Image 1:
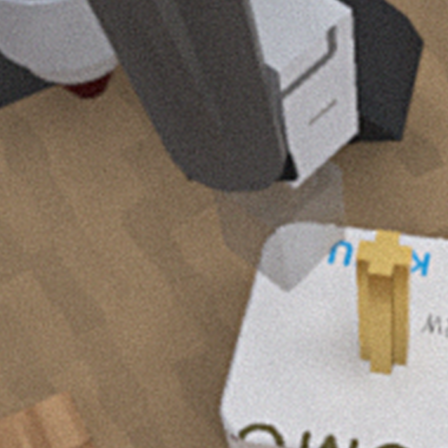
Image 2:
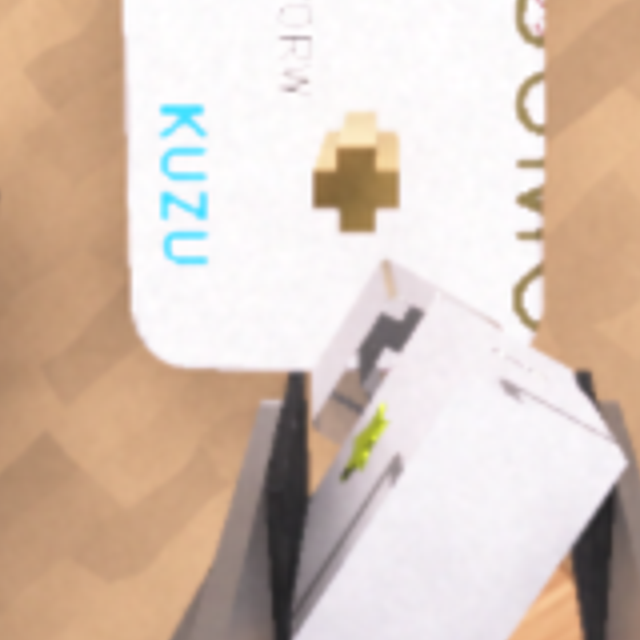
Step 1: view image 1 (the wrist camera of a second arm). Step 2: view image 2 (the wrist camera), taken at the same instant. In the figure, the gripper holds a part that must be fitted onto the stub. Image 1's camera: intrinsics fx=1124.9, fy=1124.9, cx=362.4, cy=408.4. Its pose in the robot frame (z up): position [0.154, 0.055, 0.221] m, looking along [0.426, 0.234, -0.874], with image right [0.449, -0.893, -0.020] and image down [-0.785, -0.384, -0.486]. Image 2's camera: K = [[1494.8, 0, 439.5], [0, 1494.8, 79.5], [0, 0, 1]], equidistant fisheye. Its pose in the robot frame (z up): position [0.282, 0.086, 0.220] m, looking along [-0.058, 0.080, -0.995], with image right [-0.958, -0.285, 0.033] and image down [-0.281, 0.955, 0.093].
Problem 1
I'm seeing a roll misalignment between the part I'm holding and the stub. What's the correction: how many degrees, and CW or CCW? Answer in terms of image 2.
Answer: 32° CCW
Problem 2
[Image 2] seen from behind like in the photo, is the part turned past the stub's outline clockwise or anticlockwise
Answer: clockwise
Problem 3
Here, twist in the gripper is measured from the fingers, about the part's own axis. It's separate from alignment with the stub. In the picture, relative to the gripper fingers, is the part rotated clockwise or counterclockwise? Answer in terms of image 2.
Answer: It's rotated clockwise.
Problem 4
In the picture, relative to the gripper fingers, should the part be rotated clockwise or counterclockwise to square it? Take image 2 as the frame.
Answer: It should be rotated counterclockwise.
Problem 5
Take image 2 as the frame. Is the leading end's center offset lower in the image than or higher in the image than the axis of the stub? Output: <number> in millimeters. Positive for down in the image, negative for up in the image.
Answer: 18.3
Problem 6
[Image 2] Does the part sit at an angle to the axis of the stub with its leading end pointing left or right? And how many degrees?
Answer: Left, 3 degrees
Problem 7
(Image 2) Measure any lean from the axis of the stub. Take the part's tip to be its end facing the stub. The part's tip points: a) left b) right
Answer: a
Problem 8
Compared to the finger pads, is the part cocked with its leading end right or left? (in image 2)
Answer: Left
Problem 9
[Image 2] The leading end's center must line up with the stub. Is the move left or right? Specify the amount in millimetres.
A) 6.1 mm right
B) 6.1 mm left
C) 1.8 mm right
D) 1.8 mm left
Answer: B
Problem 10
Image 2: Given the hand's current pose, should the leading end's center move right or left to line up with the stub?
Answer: Left
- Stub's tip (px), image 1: [384, 252]
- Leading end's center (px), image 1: [285, 240]
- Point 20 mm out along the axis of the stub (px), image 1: [383, 187]
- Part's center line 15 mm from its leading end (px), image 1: [278, 193]
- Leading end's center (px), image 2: [407, 350]
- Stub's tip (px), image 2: [356, 189]
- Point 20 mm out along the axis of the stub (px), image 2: [352, 219]
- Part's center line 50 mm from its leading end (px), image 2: [444, 501]
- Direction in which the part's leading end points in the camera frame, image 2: [-0.09, -0.09, 0.99]
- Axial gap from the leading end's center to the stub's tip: 7.9 mm
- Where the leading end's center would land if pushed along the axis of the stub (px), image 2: [406, 333]
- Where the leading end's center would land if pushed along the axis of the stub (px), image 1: [288, 264]
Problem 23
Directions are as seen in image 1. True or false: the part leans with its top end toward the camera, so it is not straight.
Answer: True
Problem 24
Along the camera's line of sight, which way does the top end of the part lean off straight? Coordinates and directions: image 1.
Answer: Toward the camera
